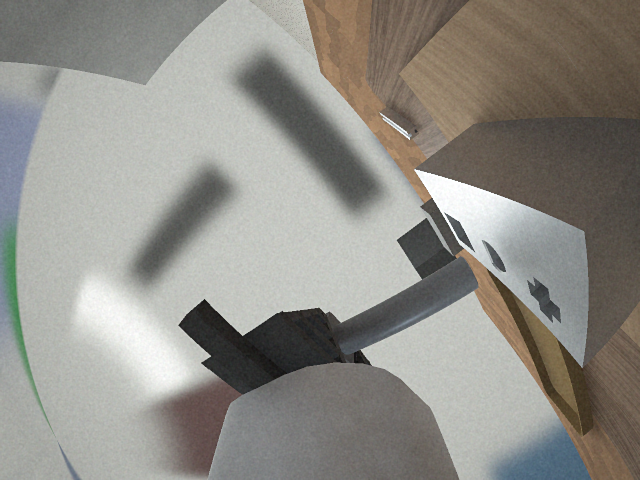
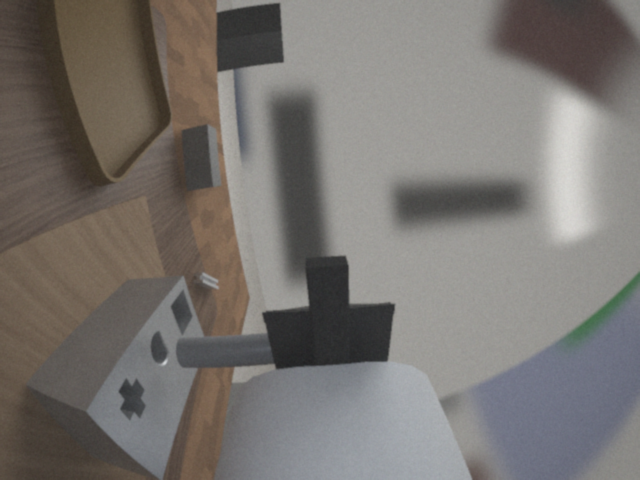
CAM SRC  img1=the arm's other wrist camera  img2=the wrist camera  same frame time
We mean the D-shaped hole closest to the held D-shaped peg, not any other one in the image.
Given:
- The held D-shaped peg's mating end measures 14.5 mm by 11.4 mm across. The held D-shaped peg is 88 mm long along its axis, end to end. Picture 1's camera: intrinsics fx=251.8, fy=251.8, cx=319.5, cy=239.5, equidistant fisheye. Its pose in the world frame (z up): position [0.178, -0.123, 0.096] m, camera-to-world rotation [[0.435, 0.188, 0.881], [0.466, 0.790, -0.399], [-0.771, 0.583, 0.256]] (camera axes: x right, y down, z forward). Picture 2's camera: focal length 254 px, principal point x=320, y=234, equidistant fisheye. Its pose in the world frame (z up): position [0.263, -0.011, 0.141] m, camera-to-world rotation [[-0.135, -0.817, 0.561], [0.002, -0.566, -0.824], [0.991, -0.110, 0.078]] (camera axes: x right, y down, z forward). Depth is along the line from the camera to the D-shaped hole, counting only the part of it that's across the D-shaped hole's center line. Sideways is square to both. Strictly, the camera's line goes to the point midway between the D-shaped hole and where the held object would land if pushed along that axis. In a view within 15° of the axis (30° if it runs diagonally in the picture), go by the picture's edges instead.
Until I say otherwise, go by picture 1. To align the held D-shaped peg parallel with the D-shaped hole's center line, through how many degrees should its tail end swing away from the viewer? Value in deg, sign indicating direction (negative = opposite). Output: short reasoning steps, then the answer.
If it were straight, the held D-shaped peg would be seen about 81° from end-on
It's seen about 83° from end-on
Its tail end leans 83 - 81 = 2° away from the viewer, so its tip points toward the viewer
Answer: -2

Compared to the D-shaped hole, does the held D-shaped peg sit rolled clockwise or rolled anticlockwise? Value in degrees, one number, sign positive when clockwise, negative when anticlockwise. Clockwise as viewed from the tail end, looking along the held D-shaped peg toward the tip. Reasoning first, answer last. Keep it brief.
Across its tip, its midline runs from x=464, y=258 to x=475, y=283
Matched to the D-shaped hole, that would run from x=464, y=258 to x=475, y=283
So it's rolled about 0°
Answer: 0

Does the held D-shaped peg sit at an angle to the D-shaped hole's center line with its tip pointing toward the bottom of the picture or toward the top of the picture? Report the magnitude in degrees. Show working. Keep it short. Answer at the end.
Tip at x=470, y=271
50 mm back along its center line: x=363, y=330
If it were straight, that would be at x=366, y=339
The difference has a component of 10.1 px toward the top of the picture
At about 2.32 px/mm, that's 10.1 / 2.32 = 4.4 mm
Its tail end leans asin(4.4 / 50) = 5° that way, so its tip points toward the bottom of the picture
Answer: down, 5 deg

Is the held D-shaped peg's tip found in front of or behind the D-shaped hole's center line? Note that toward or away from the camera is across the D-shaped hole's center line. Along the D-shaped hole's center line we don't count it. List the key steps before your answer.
Picture 1: tip at x=470, y=271, D-shaped hole at x=493, y=257
Picture 2: tip at x=181, y=352, D-shaped hole at x=160, y=348
Let g be the gap along the axis, d the offset away from picture 1's camera, and s the offset downward in picture 1
s ≈ -1.4 mm
In picture 1 it looks 10.7 mm out along the axis: 0.97 g + 0.25 d = 10.7
In picture 2 it looks 1.6 mm across the axis (down is positive): -0.99 d - 0.14 s = 1.6
Solving: g = 11.4 mm, d = -1.4 mm
Answer: in front

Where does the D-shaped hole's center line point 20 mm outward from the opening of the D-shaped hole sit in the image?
x=454, y=287

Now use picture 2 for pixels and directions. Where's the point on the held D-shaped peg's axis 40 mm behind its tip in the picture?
x=266, y=348

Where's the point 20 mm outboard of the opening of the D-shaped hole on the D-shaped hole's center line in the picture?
x=196, y=349

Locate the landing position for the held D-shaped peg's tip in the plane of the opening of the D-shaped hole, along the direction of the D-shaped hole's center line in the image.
x=161, y=351

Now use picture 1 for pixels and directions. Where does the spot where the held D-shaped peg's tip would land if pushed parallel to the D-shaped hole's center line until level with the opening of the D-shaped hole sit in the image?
x=492, y=254
